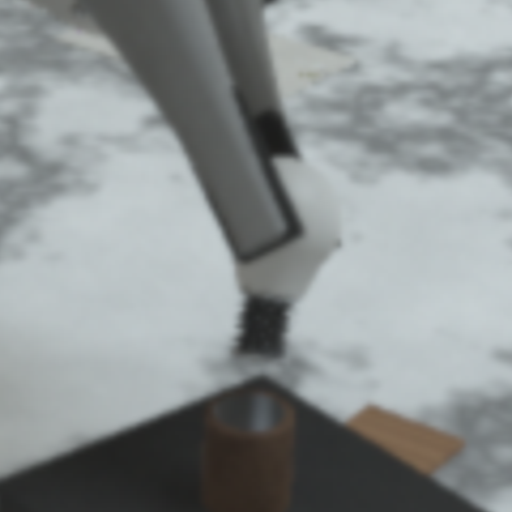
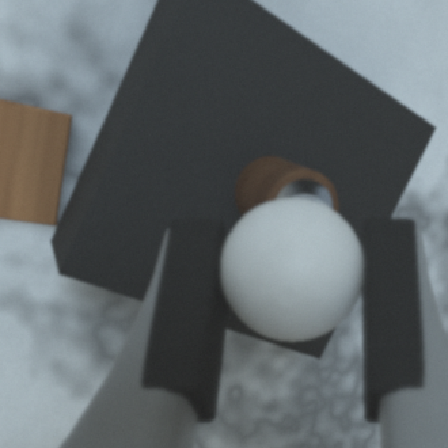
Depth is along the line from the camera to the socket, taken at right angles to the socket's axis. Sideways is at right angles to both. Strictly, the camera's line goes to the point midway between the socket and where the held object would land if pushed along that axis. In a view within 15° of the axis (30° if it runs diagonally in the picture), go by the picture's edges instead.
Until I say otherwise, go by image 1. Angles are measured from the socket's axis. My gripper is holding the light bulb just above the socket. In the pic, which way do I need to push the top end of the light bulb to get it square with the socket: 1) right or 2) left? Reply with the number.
2

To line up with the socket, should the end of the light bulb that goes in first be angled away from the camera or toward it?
away

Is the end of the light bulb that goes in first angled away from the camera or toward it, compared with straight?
toward

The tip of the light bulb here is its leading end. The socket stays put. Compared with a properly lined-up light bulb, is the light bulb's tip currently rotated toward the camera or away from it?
The tip is rotated 27° toward the camera.

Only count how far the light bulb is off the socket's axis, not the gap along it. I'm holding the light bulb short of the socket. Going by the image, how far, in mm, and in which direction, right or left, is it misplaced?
1.0 mm, right

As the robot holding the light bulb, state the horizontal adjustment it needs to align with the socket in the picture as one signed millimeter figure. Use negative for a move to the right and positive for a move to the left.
+1.0 mm

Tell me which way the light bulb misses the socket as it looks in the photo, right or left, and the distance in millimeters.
Right, 1.0 millimeters

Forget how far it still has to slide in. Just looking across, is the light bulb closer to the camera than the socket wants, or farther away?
farther away

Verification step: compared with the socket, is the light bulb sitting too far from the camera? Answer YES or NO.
YES

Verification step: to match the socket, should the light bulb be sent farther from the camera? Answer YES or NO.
NO
